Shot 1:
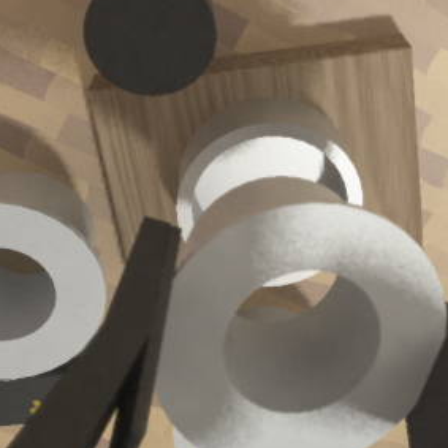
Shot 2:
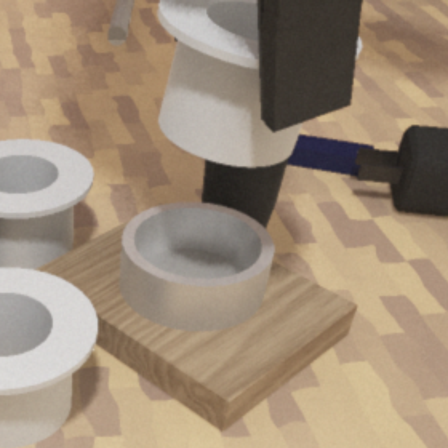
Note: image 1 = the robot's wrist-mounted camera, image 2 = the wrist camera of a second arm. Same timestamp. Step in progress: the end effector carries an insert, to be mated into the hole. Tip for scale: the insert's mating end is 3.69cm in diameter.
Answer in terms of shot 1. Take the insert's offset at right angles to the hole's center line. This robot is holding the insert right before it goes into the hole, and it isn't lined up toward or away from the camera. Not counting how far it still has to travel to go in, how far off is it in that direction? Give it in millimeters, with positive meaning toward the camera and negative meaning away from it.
+5.9 mm
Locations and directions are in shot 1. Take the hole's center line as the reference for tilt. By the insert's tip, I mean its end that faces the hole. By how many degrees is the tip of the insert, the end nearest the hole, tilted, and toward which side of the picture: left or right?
6.0° to the left
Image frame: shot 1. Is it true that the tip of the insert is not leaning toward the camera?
Yes
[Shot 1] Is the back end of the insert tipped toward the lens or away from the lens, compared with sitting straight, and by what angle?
Toward the lens, 5.1°
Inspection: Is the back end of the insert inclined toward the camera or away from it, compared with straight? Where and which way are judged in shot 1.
The back end is inclined 5.1° toward the camera.
